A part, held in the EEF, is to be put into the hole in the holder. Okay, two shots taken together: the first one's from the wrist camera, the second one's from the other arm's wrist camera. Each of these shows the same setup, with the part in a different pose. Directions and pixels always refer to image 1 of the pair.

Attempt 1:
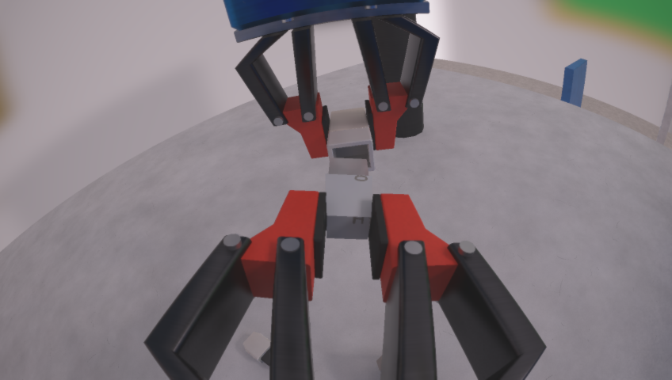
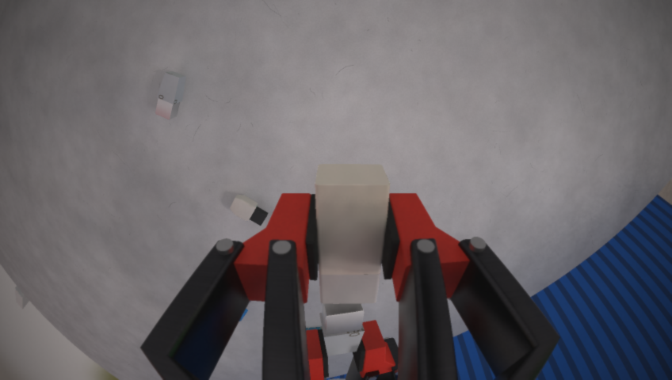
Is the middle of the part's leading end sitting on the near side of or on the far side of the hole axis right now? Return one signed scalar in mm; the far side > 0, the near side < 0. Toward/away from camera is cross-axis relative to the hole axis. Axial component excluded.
0
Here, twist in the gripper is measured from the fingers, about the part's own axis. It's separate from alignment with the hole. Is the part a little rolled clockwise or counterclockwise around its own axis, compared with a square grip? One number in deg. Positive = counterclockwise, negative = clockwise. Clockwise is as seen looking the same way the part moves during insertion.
0
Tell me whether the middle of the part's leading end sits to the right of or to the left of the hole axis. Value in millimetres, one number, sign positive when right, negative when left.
-2

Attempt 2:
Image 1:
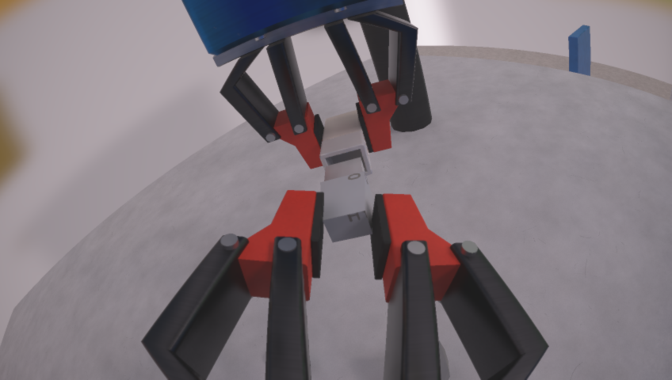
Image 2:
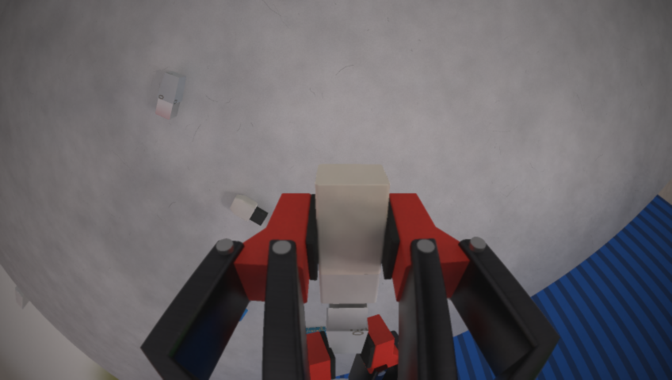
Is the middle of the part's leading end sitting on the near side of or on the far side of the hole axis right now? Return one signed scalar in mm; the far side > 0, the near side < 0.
0
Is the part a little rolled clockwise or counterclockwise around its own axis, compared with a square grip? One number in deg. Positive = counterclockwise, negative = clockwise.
19
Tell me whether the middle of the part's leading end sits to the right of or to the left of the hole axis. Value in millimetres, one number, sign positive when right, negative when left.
0

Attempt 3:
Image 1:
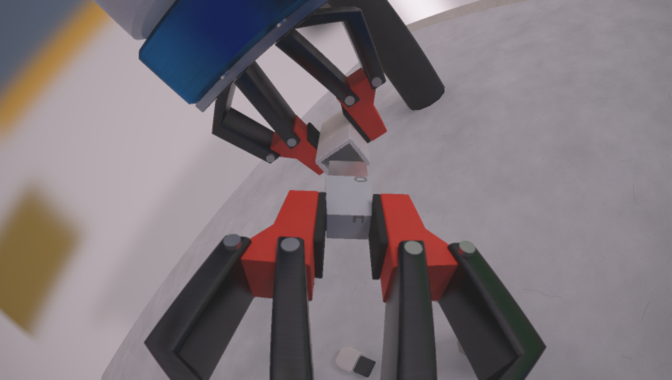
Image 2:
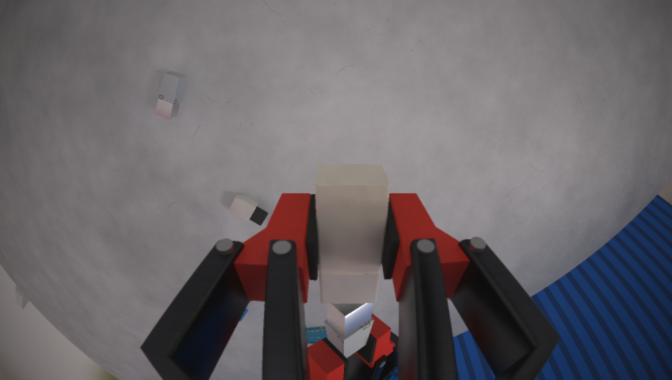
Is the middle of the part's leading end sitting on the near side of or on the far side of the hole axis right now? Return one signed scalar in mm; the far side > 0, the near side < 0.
0
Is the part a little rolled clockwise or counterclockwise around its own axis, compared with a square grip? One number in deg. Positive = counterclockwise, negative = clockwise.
0
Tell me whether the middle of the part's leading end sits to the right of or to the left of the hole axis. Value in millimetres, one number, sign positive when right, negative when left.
2

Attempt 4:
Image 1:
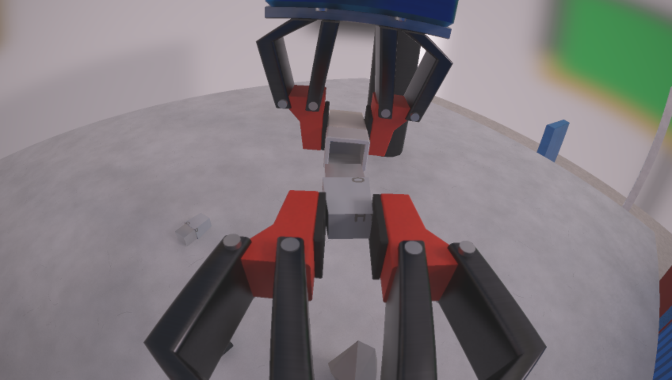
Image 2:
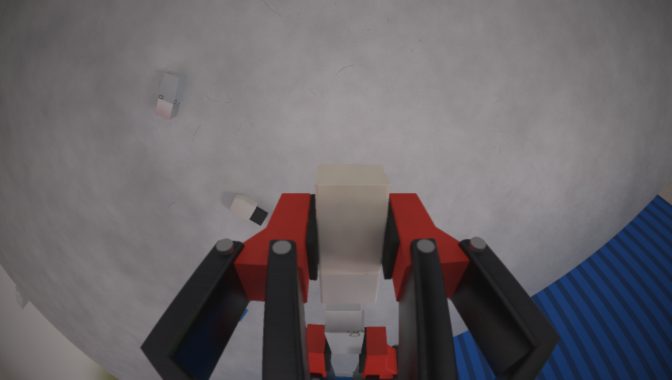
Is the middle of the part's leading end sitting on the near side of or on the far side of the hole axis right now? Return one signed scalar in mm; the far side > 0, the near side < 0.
4
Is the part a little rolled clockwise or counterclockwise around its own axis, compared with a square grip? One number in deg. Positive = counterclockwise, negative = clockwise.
0
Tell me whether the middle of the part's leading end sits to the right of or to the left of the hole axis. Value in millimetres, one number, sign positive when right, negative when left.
-2

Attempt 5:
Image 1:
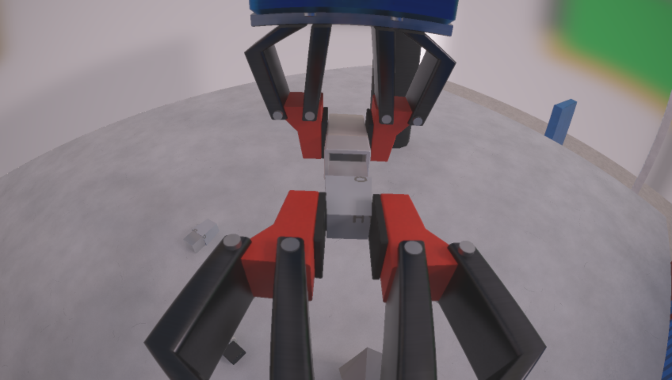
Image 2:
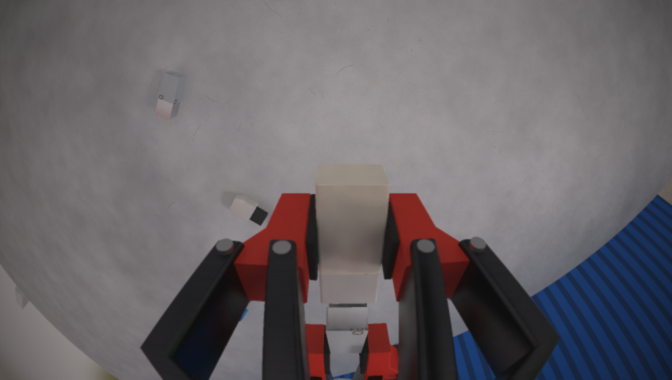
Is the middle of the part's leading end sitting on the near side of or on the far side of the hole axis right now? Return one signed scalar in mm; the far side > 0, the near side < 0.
0
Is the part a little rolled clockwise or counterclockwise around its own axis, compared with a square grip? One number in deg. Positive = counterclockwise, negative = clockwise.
0
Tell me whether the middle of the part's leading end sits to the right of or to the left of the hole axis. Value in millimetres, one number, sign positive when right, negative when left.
0

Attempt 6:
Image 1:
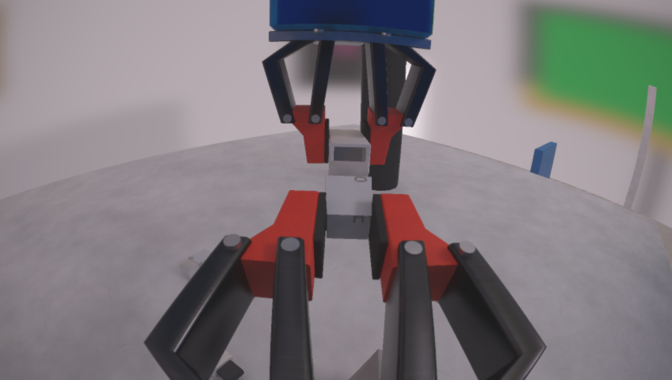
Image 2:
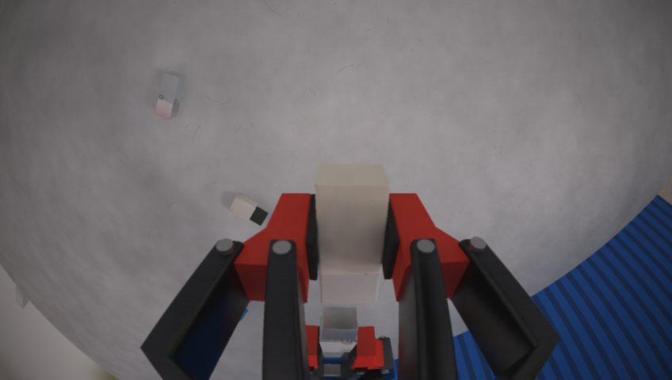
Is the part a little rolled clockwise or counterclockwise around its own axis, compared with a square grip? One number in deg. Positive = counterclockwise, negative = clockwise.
0
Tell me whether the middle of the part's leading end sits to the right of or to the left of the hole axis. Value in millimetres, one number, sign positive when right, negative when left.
-3
